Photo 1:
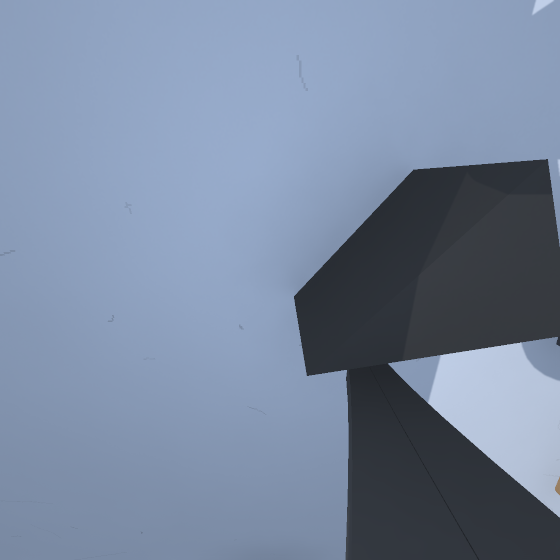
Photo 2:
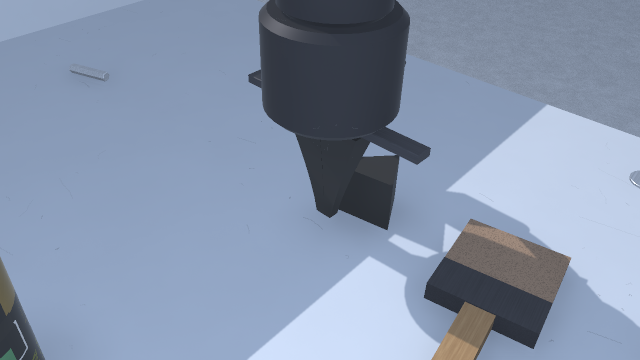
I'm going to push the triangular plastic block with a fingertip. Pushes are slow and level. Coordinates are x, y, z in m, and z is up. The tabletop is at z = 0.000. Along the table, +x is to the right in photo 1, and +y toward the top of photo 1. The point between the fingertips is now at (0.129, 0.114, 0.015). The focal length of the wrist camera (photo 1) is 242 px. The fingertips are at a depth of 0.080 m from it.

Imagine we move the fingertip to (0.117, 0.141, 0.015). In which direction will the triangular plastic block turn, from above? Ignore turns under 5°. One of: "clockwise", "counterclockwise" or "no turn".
clockwise
